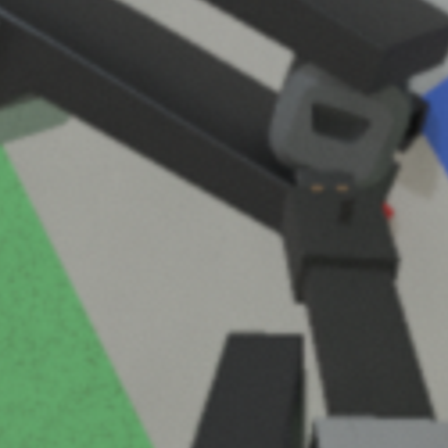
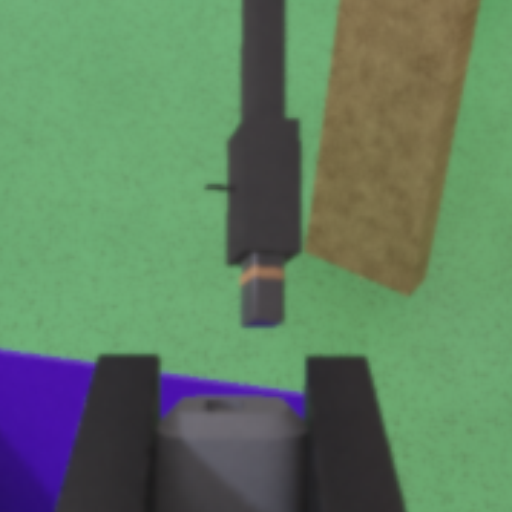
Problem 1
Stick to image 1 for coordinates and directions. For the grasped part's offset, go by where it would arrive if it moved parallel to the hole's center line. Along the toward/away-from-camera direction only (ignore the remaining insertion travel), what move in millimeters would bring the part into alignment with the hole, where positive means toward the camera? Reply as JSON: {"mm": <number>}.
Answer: {"mm": 4.1}

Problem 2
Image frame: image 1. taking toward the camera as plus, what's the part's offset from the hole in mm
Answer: -4.1 mm

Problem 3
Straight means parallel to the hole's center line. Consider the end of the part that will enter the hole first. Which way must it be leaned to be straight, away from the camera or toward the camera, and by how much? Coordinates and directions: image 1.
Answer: Away from the camera, 2°

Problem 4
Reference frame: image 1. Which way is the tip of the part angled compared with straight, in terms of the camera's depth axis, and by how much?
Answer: Toward the camera, 2°

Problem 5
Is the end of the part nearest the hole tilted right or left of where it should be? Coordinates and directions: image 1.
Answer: left

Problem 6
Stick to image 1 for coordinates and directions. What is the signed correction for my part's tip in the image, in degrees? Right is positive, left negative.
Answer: 11°

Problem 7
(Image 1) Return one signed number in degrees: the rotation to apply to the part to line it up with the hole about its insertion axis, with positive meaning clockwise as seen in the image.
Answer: 11

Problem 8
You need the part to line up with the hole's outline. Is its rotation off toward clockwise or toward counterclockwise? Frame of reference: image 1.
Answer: It's off toward counterclockwise.

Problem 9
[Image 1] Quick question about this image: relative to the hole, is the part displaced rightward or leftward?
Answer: It's displaced leftward.
